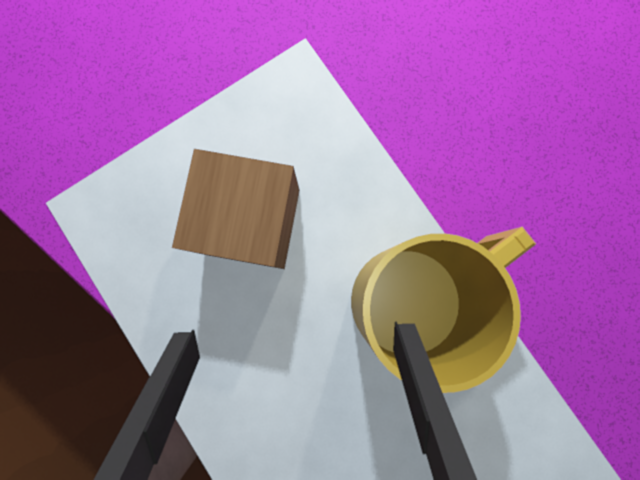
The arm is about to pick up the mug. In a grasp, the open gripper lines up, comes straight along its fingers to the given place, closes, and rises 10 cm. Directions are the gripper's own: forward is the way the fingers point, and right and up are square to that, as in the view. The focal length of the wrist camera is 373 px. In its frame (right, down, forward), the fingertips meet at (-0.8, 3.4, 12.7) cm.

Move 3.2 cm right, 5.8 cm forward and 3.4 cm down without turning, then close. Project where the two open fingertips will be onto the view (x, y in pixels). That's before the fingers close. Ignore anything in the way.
(301, 319) and (430, 314)

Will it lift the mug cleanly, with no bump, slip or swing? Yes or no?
Yes
